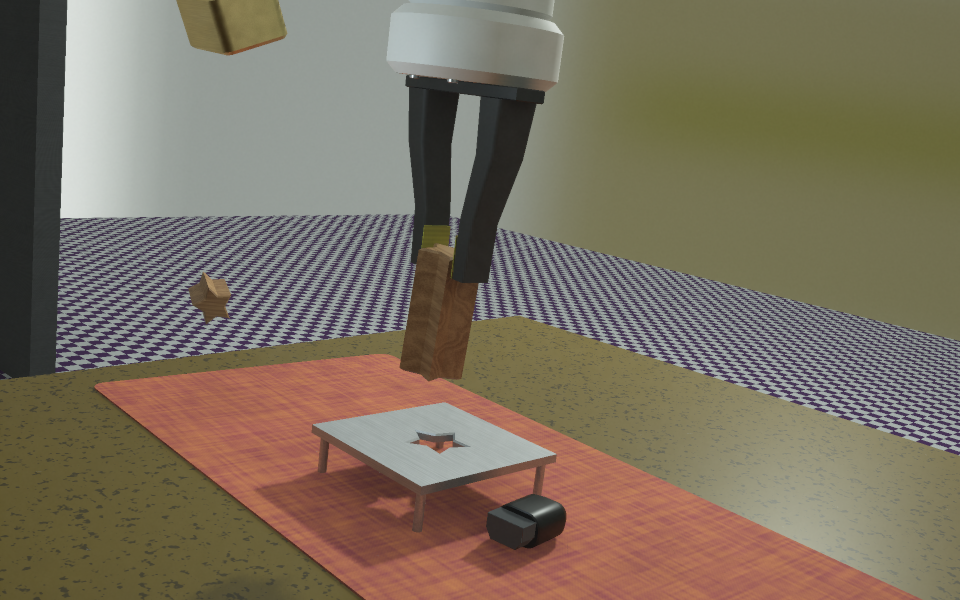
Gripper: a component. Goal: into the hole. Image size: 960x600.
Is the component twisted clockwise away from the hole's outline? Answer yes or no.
Yes

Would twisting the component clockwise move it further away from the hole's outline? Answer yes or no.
Yes

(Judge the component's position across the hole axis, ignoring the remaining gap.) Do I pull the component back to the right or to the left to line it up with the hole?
right

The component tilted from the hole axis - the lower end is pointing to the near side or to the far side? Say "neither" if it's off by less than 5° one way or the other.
neither

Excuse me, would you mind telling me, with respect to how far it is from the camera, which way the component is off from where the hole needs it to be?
Too near the camera

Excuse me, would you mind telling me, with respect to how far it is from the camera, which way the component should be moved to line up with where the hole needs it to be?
Farther from the camera

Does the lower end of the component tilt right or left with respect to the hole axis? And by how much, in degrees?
left, 3°

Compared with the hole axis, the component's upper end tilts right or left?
right

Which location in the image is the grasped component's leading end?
[430, 372]

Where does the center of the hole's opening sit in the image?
[437, 440]

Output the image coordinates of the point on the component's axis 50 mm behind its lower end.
[446, 279]

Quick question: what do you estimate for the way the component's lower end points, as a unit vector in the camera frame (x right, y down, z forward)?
[-0.17, 0.95, 0.26]

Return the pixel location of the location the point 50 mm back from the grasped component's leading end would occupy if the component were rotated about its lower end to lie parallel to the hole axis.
[441, 277]

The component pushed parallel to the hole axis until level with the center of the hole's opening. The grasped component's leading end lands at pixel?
[421, 455]

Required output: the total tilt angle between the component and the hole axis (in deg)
5°
